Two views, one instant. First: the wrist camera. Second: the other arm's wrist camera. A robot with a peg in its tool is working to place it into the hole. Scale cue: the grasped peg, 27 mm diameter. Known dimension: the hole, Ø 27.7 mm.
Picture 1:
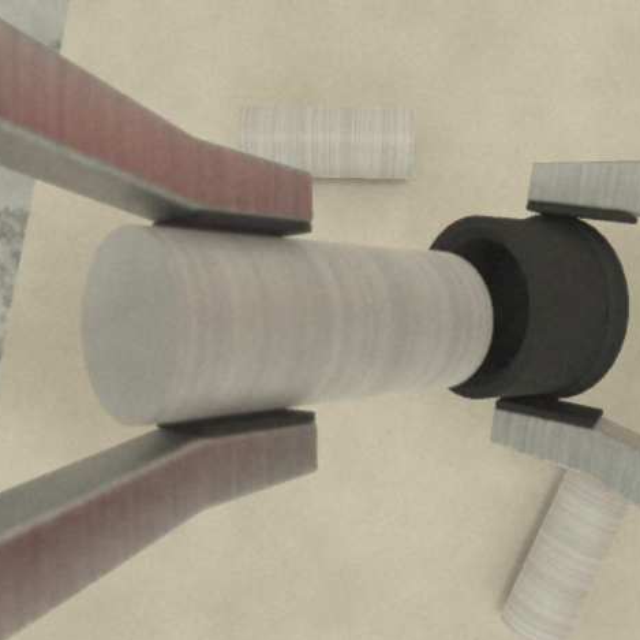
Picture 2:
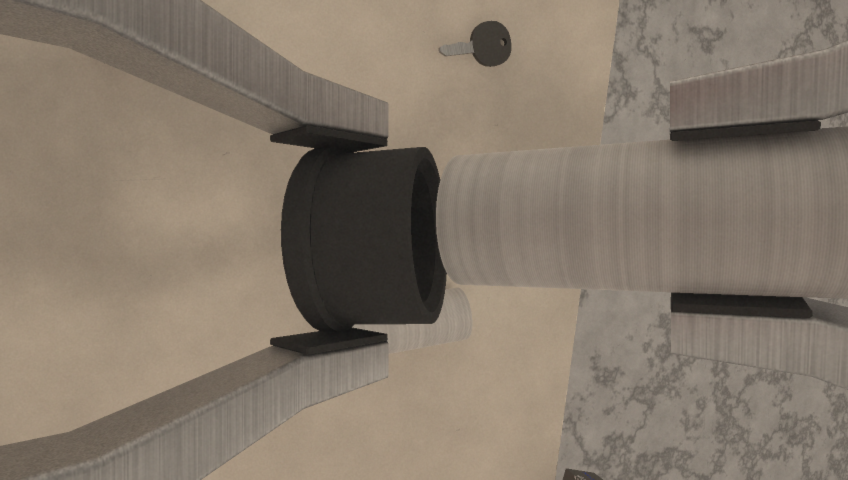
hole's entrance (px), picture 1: x=470, y=307
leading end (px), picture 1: x=435, y=320
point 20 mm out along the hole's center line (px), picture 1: x=388, y=308
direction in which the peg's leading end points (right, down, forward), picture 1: [0.71, -0.02, 0.70]
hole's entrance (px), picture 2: x=430, y=235
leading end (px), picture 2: x=462, y=220
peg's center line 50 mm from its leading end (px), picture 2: x=737, y=214
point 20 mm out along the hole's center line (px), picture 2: x=528, y=230
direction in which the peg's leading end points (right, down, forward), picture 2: [-0.90, 0.00, 0.43]
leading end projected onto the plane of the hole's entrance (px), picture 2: x=432, y=221
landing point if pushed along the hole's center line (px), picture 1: x=459, y=319

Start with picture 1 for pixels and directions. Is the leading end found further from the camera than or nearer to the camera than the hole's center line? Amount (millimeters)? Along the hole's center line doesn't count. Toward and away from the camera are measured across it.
further, 3.3 mm

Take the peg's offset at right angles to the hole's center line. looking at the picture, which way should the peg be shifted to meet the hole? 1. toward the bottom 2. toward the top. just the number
2

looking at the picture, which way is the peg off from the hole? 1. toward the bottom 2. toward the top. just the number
1

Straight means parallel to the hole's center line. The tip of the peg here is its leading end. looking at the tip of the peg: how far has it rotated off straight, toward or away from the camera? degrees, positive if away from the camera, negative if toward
+12°

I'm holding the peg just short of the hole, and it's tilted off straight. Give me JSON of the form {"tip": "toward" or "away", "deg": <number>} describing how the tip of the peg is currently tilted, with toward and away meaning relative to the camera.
{"tip": "away", "deg": 12}
